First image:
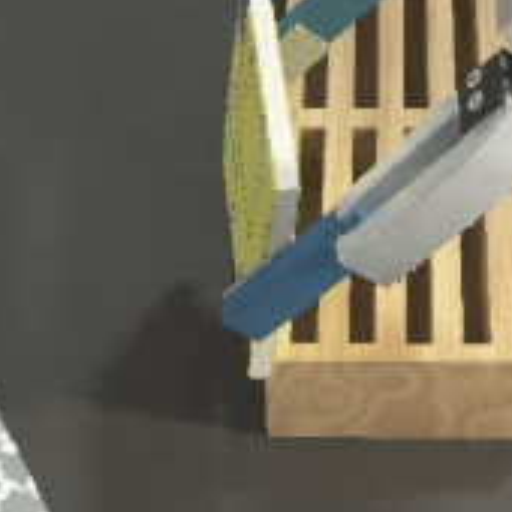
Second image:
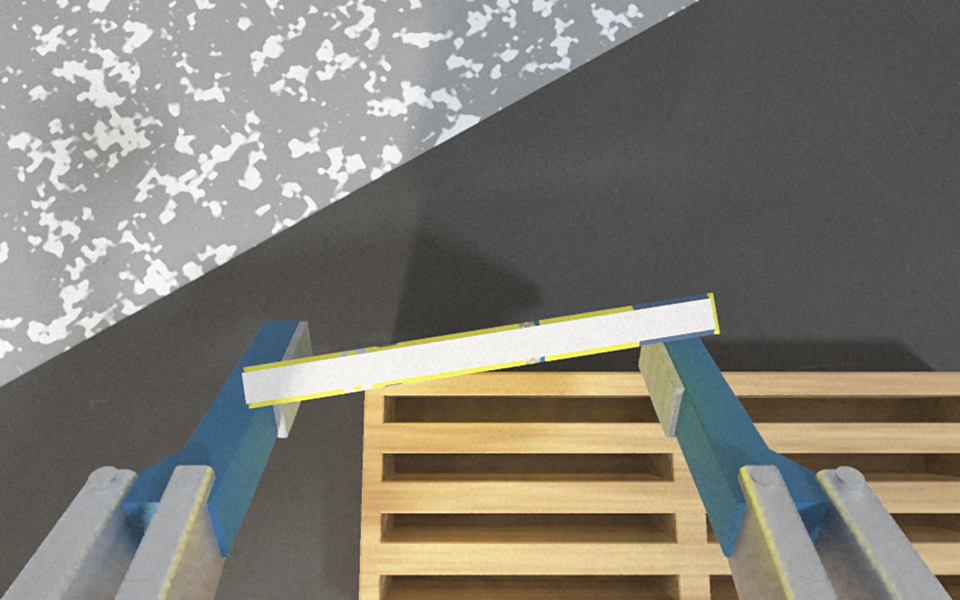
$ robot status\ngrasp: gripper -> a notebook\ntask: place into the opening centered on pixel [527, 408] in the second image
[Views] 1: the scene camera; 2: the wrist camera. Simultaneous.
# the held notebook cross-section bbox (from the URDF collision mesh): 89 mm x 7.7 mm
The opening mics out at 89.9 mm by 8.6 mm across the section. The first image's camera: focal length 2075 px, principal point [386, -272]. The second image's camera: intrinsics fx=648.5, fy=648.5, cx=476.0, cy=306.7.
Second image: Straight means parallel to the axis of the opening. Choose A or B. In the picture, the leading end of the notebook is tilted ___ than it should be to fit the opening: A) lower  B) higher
B

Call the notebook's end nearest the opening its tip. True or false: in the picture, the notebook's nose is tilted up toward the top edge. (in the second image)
True

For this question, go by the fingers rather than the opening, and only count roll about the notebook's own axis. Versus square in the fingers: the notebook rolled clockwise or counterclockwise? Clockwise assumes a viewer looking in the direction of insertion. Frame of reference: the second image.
Counterclockwise

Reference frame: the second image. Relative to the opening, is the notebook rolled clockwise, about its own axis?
No

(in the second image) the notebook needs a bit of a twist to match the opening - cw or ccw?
cw

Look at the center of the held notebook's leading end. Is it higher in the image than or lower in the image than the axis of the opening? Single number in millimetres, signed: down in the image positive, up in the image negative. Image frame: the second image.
-19.4

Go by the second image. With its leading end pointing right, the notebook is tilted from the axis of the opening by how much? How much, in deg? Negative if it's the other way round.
0.4
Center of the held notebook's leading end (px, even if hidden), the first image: [245, 260]
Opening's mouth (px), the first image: [308, 228]
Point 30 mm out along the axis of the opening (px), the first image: [306, 165]
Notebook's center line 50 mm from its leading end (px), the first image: [259, 153]
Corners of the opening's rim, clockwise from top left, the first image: [300, 126], [325, 127], [317, 342], [289, 342]
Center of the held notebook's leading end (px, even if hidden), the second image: [481, 346]
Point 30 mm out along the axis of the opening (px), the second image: [535, 407]
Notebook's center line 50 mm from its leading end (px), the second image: [481, 348]
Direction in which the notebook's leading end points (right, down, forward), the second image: [0.01, 0.05, 1.00]
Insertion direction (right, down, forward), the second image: [0.00, 0.17, 0.99]
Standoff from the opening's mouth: 1.6 mm
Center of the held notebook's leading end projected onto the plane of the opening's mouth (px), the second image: [481, 347]
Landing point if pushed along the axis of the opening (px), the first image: [246, 263]

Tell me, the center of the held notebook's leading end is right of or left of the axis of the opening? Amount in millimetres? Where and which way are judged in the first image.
Left, 20.4 mm

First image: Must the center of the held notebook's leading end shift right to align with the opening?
Yes
